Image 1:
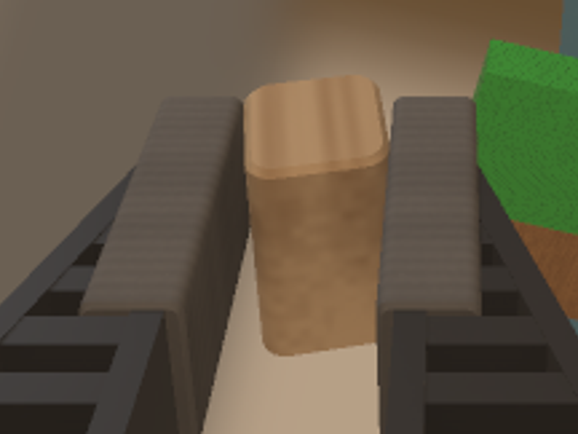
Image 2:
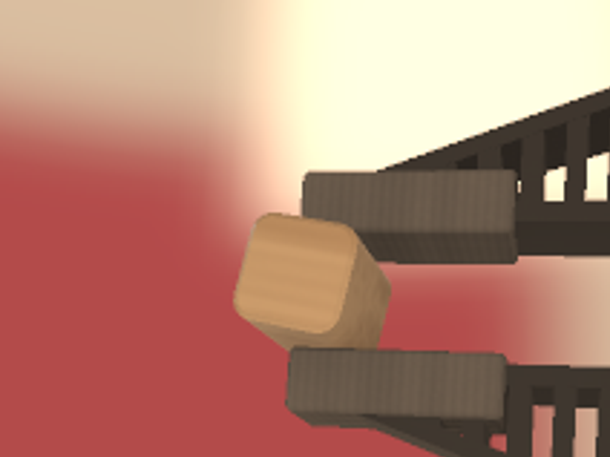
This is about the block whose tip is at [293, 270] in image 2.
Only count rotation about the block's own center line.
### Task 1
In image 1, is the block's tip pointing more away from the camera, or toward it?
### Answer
away

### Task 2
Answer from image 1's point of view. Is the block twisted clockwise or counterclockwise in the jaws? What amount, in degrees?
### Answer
counterclockwise, 10°

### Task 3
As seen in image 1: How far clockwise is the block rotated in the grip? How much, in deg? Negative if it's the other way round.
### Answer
-10
